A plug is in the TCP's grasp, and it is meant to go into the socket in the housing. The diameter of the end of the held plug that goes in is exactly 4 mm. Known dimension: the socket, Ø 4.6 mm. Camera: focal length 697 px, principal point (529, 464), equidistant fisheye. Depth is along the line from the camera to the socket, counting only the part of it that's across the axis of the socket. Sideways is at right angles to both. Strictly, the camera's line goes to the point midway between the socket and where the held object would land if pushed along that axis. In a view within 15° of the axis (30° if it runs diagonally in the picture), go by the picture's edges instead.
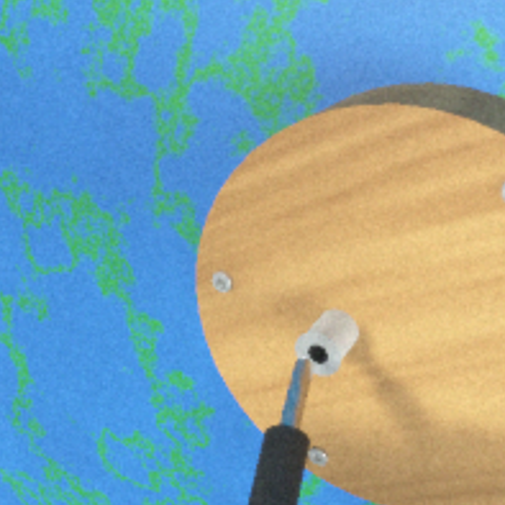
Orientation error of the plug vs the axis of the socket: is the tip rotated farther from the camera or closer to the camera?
Closer
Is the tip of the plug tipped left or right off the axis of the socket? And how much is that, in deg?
19° left
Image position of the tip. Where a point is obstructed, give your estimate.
(305, 362)
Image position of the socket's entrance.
(318, 354)
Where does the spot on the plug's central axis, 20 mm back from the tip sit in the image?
(284, 447)
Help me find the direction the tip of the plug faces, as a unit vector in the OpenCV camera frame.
[0.00, -0.85, 0.53]
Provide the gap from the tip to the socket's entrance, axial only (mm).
4.5
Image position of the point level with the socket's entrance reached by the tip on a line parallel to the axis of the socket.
(314, 350)
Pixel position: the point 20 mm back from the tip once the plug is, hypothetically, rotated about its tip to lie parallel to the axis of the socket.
(258, 423)
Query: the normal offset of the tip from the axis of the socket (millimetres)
1.0
